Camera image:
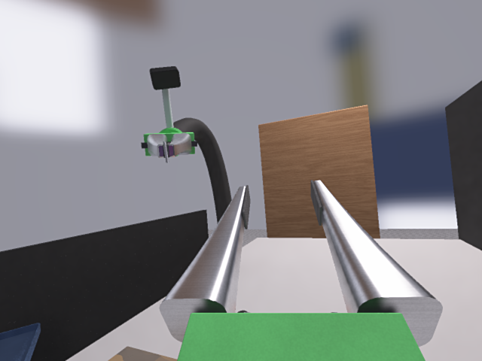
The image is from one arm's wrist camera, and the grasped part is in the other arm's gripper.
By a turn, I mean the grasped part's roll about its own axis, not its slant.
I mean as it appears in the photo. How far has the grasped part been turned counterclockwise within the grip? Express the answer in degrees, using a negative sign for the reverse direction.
4
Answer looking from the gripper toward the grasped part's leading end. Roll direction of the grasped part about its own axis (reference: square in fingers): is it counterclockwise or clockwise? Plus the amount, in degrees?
clockwise, 4 degrees
